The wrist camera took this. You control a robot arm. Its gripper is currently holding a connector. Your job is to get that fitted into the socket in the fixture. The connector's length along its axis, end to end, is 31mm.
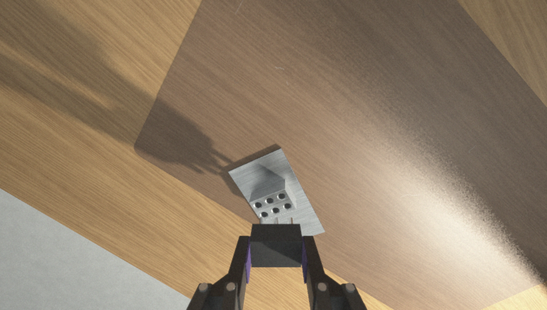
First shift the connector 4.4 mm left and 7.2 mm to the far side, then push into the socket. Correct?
Not yet. That move goes the wrong way. Tilt the connector's tail end 3° left and 4° to the far side, pivoting on its leading end. Twist it 26° counterclockwise, as seen from its tail end. Move the connector 4.4 mm left and 7.2 mm to the near side. Then slide it straight in.
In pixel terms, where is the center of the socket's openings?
(272, 206)
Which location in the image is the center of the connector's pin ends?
(276, 225)
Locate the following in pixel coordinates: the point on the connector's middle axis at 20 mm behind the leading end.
(276, 243)
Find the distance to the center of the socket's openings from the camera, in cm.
19.4 cm
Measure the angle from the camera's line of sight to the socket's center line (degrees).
39
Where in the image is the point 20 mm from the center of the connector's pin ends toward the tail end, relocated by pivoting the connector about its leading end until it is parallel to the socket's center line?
(274, 244)
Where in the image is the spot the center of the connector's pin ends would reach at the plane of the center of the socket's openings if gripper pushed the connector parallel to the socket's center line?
(276, 212)
